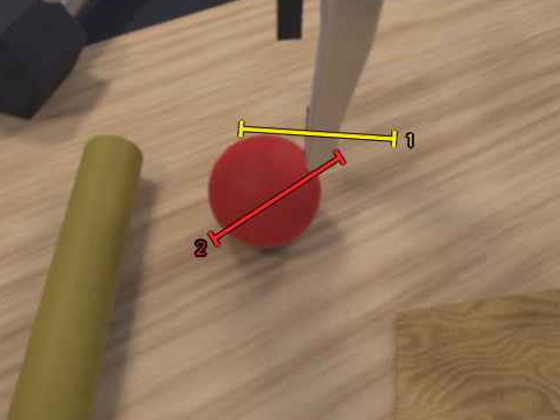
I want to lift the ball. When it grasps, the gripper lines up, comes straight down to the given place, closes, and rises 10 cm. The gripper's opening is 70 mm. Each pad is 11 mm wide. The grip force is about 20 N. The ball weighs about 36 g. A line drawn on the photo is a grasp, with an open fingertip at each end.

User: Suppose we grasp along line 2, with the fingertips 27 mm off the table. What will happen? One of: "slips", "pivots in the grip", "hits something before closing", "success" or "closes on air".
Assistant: success
